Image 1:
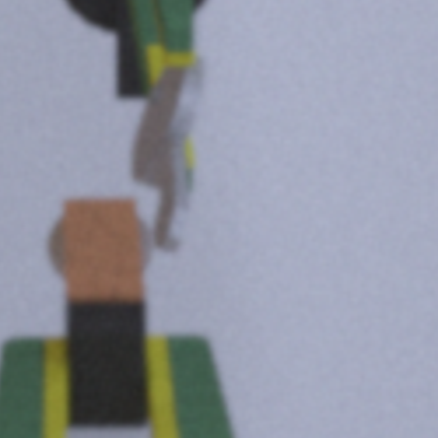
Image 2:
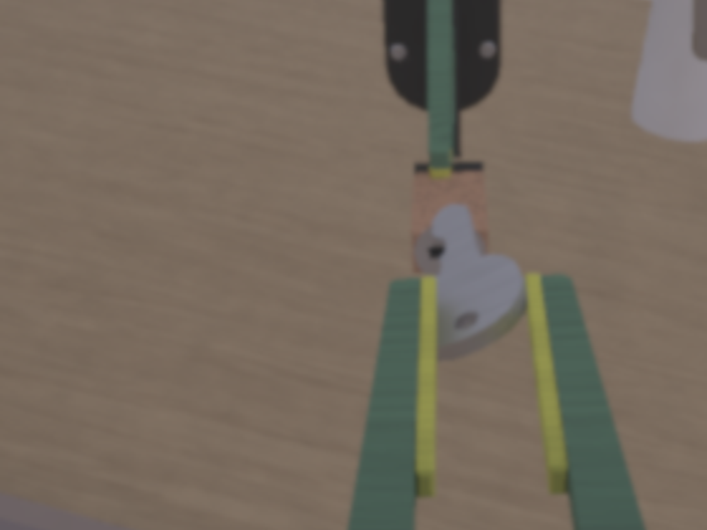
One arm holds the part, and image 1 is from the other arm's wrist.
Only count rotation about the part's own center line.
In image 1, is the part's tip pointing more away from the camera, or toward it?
toward
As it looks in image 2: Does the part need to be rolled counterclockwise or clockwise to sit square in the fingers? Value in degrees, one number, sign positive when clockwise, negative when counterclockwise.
23
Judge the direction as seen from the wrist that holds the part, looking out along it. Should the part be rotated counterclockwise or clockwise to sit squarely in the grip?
clockwise
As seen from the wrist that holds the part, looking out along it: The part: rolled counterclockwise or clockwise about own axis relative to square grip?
counterclockwise
